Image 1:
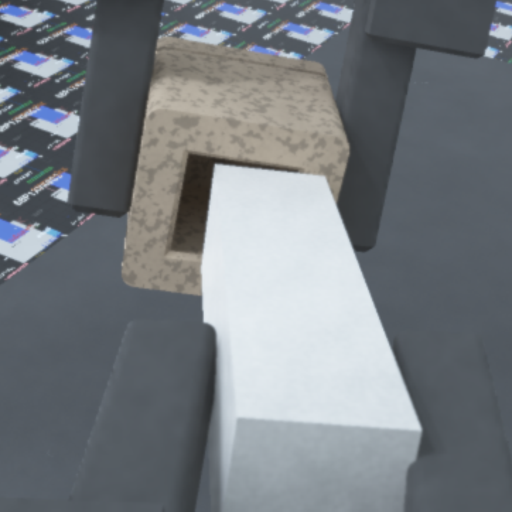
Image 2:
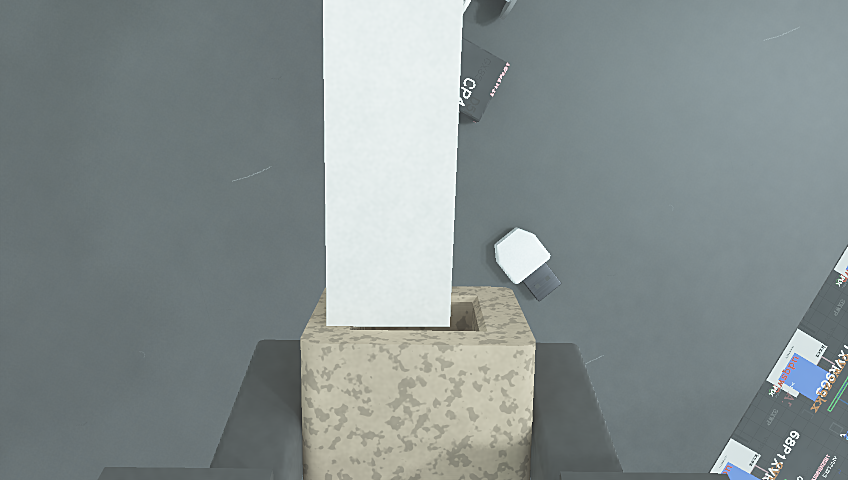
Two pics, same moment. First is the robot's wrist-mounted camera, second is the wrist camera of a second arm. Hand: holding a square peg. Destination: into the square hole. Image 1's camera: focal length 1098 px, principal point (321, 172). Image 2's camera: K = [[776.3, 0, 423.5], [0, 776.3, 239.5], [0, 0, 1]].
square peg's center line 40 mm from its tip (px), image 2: (391, 53)
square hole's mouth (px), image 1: (233, 213)
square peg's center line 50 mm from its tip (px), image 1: (288, 359)
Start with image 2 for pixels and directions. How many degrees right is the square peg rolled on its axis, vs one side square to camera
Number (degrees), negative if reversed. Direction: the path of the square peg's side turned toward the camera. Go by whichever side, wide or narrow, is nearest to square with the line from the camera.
+1
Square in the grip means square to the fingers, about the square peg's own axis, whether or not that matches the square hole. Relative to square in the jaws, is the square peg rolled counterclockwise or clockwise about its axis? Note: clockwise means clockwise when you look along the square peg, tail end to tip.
clockwise
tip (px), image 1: (262, 221)
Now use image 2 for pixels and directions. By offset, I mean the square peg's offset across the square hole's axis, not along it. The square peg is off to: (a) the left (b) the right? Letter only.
a
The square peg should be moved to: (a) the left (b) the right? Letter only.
b
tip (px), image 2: (388, 302)
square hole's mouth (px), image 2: (418, 311)
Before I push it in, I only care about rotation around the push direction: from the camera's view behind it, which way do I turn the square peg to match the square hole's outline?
Clockwise
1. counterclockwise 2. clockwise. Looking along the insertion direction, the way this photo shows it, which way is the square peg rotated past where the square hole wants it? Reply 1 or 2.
1
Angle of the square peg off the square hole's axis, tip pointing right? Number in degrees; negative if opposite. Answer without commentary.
-1
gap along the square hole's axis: 1.4 mm
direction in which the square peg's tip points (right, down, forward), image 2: [-0.03, 0.95, 0.31]
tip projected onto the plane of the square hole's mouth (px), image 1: (262, 218)
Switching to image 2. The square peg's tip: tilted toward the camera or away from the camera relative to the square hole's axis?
away
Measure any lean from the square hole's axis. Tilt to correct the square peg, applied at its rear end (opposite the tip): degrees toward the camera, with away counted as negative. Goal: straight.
-7°
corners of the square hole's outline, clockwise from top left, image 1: (188, 155), (299, 172), (276, 268), (169, 253)
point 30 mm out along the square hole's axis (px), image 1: (240, 307)
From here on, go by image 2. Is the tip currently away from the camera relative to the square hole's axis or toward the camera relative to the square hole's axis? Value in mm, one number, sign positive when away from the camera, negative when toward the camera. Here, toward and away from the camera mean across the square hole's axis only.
+0.2
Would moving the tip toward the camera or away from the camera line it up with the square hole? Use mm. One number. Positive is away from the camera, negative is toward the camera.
-0.2
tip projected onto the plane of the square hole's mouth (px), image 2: (388, 310)
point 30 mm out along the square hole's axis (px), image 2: (420, 127)
